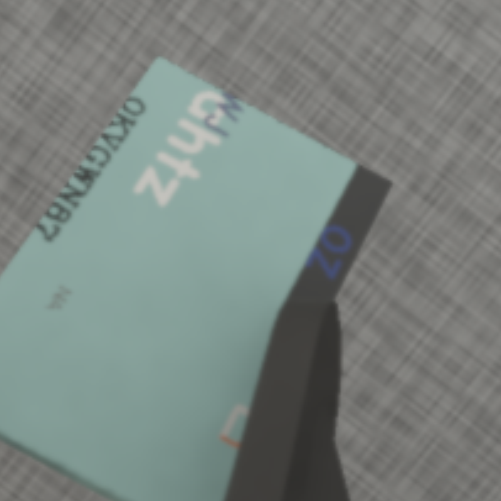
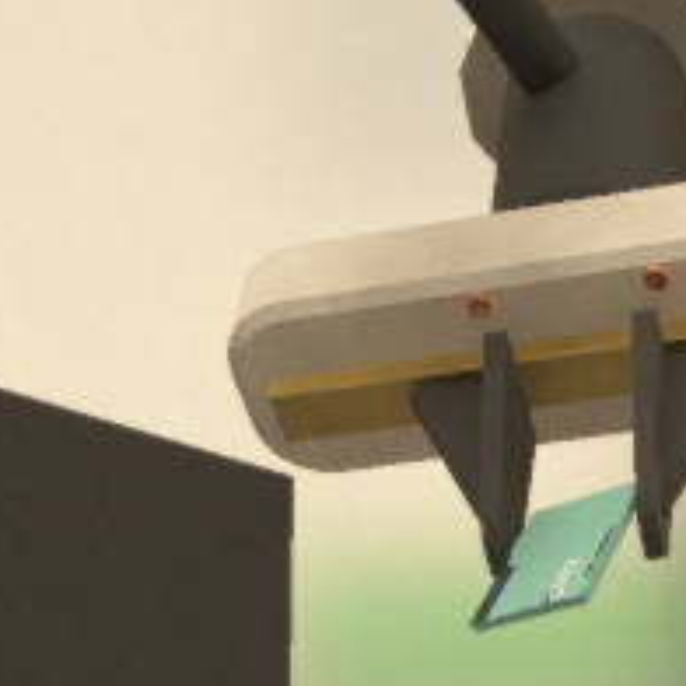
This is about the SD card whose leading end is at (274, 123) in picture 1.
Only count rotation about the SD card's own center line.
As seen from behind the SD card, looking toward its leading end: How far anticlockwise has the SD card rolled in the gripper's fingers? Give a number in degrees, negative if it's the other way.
-20.4

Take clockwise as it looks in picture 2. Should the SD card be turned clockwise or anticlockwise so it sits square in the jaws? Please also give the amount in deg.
Clockwise, 20.4°

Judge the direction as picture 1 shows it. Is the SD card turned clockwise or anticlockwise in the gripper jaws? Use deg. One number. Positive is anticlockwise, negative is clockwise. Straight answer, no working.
-20.4

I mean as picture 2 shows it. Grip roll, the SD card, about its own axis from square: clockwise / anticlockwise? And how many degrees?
Anticlockwise, 20.4°
